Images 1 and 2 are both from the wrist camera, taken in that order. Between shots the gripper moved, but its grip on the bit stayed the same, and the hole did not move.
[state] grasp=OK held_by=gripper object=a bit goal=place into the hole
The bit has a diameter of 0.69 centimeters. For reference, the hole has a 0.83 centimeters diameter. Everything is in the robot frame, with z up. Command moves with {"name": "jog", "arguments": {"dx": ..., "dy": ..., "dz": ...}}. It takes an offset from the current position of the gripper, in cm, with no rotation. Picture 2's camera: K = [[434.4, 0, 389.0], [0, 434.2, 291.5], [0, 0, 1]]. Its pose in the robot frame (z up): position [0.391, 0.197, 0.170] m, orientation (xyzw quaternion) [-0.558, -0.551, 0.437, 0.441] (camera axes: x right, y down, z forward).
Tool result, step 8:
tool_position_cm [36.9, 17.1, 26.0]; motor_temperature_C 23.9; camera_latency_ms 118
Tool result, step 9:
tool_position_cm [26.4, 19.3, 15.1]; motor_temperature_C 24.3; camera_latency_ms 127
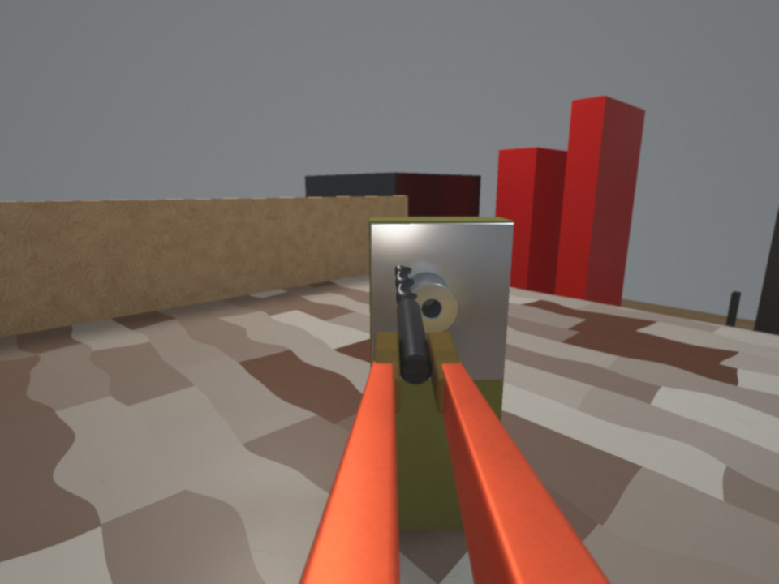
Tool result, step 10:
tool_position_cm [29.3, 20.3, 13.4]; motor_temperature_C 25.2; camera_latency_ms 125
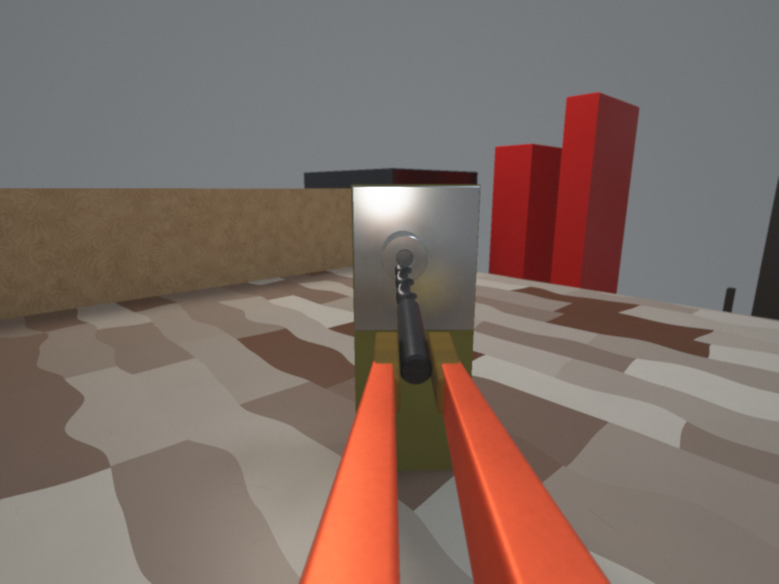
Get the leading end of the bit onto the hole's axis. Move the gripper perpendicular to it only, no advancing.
{"name": "jog", "arguments": {"dx": 0.0, "dy": 0.2, "dz": -0.2}}
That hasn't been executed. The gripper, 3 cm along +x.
{"name": "jog", "arguments": {"dx": 3.0, "dy": 0.0, "dz": 0.0}}
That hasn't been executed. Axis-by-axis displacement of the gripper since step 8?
[-7.6, 3.2, -12.6]
